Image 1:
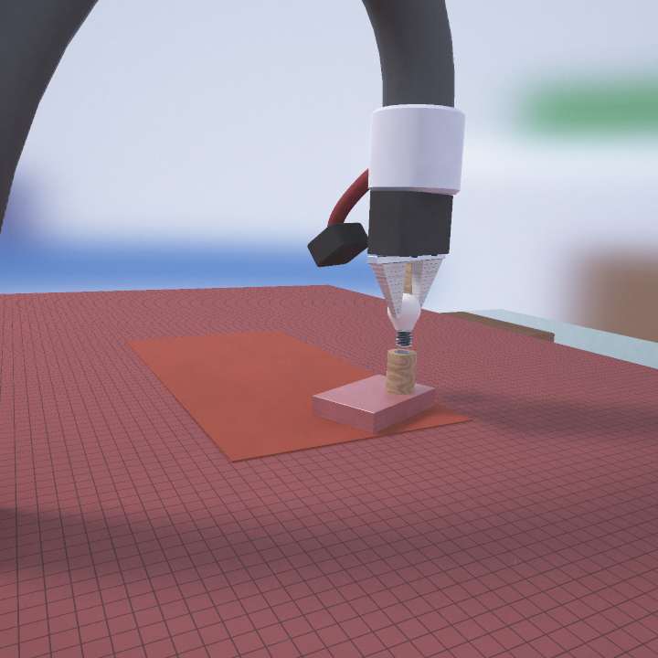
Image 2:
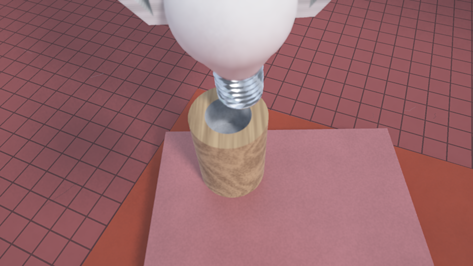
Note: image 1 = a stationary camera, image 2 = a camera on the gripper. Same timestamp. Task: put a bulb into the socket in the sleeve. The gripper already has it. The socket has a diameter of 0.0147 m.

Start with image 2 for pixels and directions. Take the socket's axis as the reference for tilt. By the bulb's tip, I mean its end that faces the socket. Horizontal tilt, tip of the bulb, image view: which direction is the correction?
Left

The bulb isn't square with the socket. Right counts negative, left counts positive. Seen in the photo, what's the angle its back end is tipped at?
3°

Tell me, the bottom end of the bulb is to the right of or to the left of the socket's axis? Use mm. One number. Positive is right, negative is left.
4.1

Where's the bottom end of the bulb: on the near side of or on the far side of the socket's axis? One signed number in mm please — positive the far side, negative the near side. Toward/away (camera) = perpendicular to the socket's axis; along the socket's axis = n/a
3.4

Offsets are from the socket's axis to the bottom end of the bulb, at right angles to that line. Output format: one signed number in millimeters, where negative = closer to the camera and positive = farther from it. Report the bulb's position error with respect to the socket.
3.4

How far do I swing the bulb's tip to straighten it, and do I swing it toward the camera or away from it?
5°, toward the camera
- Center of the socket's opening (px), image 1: [402, 352]
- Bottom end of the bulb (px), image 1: [403, 346]
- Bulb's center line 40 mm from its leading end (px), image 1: [404, 299]
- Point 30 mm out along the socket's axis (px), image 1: [404, 317]
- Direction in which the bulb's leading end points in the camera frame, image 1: [0.01, 1.00, 0.09]
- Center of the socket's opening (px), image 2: [228, 114]
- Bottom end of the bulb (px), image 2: [240, 91]
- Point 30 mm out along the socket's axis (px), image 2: [221, 34]
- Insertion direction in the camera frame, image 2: [0.03, 0.58, 0.81]
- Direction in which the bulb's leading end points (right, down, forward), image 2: [0.08, 0.50, 0.86]
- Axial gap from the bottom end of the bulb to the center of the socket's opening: 6.4 mm
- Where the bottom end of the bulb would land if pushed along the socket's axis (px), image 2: [240, 105]
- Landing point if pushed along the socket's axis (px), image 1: [403, 353]
